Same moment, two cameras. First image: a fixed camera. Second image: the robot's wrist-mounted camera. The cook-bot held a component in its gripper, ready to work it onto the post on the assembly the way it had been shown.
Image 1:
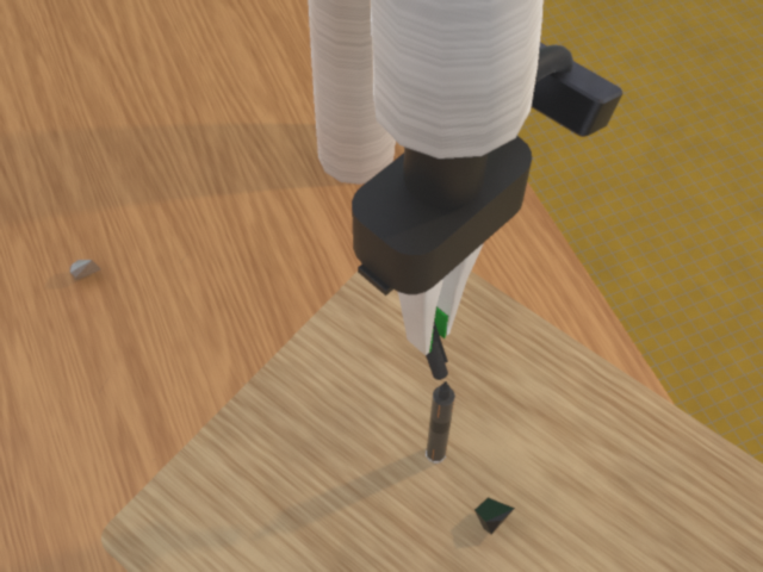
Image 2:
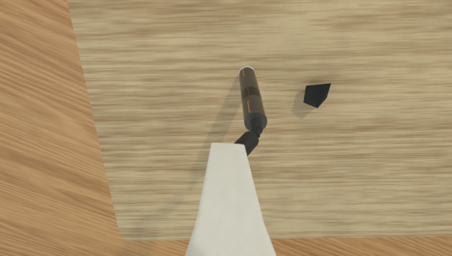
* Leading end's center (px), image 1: (440, 374)
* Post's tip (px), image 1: (445, 382)
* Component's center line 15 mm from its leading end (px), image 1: (435, 358)
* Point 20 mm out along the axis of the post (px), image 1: (447, 368)
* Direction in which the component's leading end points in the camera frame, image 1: [0.28, 0.76, 0.59]
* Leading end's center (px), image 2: (250, 139)
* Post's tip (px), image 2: (258, 136)
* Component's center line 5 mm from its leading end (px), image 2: (247, 142)
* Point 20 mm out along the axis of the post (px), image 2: (261, 153)
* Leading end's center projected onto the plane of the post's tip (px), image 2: (250, 135)
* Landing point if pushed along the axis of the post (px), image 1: (440, 377)
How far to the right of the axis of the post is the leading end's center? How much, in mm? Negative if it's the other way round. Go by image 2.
-4.8
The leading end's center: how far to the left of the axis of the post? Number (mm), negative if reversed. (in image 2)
4.8
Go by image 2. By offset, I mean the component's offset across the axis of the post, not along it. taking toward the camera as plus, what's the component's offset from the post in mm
+1.3 mm
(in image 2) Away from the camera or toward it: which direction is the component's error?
Toward the camera.
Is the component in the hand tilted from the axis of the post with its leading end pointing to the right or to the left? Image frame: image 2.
Right
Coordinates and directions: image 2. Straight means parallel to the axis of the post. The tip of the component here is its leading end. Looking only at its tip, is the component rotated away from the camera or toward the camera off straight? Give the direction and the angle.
Away from the camera, 9°
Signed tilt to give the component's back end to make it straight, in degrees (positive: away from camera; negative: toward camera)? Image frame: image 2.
+9°
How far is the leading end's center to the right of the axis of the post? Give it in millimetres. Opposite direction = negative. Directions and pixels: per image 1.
-3.9
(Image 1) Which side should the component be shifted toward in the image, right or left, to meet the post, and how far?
Right, 3.9 mm
